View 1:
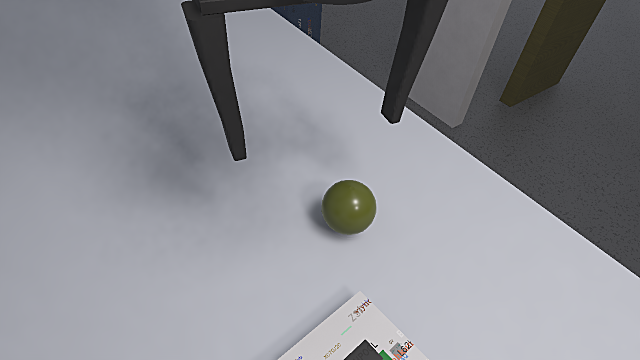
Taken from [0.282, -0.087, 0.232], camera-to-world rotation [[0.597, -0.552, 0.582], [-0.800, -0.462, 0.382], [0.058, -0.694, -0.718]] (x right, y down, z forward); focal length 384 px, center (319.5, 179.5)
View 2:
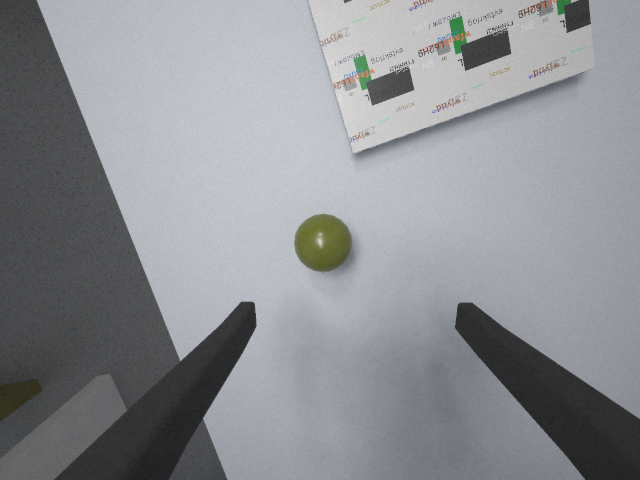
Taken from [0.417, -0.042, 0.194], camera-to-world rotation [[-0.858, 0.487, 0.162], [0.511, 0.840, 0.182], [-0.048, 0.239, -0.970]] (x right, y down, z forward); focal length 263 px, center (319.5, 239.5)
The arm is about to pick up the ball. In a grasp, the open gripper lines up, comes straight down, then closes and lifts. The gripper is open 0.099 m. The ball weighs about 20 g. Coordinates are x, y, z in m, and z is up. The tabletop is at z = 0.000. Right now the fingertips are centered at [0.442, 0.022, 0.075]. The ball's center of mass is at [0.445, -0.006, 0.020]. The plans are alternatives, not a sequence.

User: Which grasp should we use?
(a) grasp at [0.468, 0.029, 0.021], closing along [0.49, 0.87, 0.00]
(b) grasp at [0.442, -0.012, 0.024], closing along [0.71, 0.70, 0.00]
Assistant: (b)

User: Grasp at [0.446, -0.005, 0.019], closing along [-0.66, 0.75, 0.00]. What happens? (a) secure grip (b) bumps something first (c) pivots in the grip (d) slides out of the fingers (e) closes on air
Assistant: a

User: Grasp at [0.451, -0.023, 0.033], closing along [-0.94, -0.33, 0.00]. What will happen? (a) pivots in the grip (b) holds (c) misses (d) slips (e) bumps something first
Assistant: d

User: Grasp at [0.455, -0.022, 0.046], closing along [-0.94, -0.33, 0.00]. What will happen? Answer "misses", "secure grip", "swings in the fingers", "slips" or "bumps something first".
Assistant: misses

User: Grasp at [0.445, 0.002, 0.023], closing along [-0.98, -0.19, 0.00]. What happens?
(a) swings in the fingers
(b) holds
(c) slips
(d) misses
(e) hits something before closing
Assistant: b

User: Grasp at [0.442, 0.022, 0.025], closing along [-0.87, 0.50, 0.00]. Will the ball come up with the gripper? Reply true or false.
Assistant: false

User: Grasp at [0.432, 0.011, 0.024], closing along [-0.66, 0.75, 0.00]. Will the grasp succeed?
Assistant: Yes.
